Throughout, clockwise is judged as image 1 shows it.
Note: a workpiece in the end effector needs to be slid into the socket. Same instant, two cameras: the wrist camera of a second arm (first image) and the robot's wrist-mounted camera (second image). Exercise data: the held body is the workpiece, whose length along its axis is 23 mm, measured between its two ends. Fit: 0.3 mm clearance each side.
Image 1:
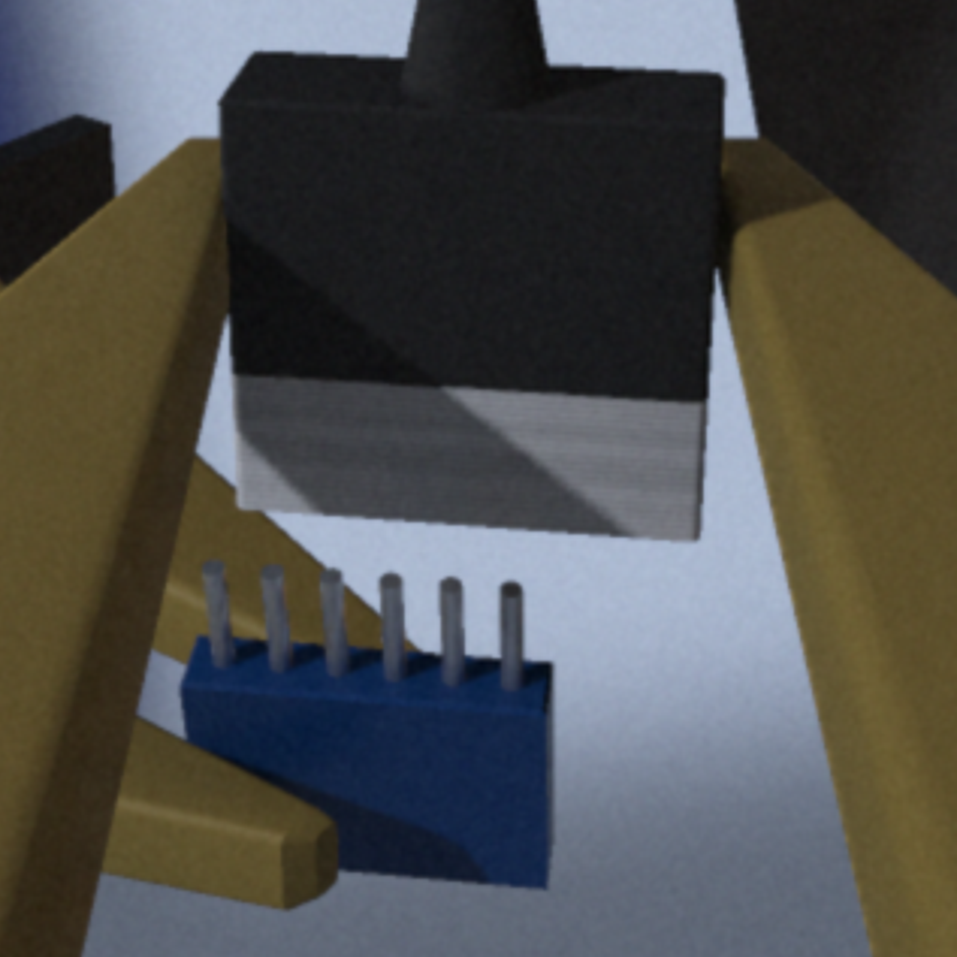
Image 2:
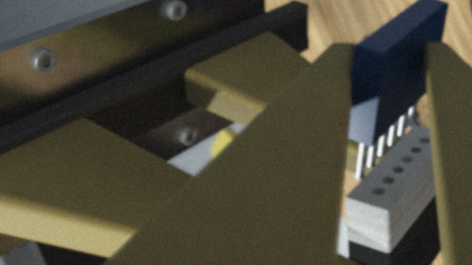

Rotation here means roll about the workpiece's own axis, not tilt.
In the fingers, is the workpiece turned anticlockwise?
yes
